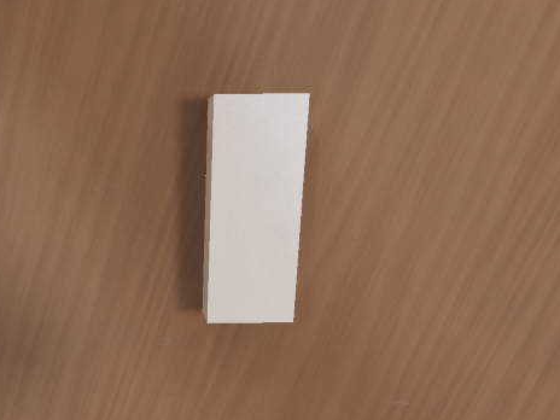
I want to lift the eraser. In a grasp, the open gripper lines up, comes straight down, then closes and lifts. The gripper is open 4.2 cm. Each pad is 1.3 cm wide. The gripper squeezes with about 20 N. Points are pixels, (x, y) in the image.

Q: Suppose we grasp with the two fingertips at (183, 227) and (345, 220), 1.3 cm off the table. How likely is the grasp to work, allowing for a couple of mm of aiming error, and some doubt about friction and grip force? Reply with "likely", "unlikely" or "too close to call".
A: too close to call
